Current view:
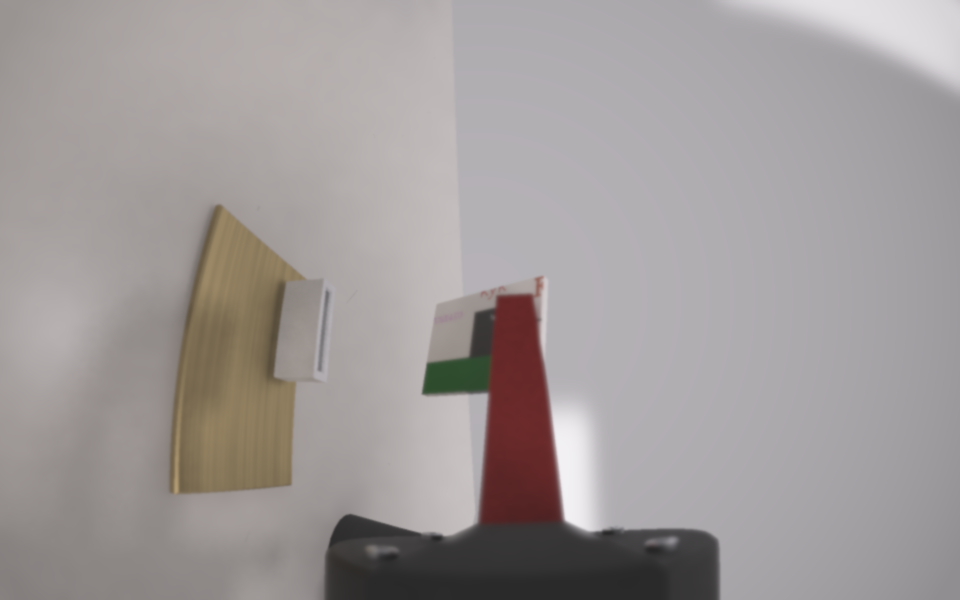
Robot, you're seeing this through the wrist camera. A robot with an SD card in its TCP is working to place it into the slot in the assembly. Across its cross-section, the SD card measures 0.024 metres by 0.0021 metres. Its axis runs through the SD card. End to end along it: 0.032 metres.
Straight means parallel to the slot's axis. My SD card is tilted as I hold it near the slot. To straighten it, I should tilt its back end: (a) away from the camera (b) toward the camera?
a
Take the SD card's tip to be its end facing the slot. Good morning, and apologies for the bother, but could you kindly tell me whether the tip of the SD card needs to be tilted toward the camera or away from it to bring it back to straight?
Toward
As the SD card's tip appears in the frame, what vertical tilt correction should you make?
Tip tilted up
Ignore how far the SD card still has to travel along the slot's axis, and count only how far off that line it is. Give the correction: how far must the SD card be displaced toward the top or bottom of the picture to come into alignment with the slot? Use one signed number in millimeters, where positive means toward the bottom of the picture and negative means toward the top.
-5.9 mm
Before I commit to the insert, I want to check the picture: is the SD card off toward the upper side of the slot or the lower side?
It's off toward the lower side in the picture.
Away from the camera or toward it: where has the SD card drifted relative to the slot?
Toward it
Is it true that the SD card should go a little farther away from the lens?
Yes
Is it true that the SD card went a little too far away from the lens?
No
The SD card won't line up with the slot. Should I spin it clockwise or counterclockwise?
Spin it 8° counterclockwise.
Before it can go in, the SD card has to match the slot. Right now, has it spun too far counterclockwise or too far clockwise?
clockwise
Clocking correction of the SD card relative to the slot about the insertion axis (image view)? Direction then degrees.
CCW 8 deg
